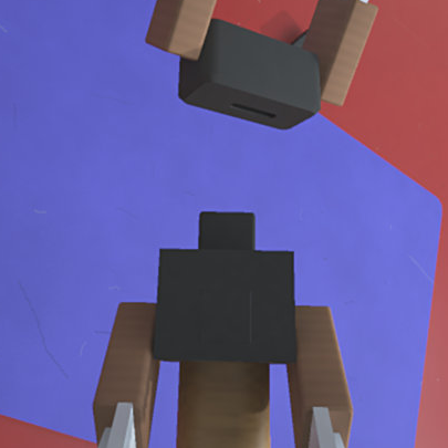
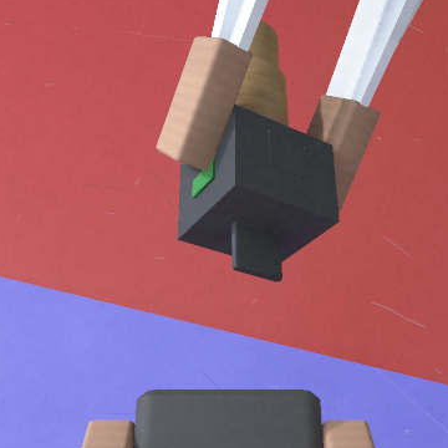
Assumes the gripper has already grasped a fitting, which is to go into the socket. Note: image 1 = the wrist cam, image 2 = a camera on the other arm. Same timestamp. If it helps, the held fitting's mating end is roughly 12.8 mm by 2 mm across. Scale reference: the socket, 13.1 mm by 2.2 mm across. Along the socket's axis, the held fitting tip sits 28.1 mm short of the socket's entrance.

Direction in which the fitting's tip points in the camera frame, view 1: [0.02, -0.95, 0.32]
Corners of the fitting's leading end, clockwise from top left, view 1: [200, 211], [253, 212], [253, 214], [201, 213]
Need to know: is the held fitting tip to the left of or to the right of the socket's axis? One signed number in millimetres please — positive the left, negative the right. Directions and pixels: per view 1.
6.1
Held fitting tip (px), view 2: [257, 274]
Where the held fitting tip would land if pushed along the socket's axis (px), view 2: [260, 399]
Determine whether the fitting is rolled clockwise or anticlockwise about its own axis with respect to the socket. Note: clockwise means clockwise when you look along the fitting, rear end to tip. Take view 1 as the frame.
Anticlockwise
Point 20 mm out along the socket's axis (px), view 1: [253, 186]
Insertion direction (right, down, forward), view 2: [0.00, 0.88, -0.47]
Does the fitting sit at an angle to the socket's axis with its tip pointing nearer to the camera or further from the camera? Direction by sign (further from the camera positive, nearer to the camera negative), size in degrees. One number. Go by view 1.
0
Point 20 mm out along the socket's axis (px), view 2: [221, 310]
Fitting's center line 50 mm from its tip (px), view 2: [253, 100]
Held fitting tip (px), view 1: [227, 212]
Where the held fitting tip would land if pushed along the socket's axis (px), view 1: [229, 101]
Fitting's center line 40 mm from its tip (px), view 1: [223, 400]
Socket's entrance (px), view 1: [253, 111]
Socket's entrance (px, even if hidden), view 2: [220, 401]
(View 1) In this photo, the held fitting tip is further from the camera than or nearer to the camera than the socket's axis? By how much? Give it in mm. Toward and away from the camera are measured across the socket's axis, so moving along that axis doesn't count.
Nearer, 5.3 mm
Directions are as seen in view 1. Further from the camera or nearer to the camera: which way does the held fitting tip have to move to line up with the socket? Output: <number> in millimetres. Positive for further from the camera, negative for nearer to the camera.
5.3
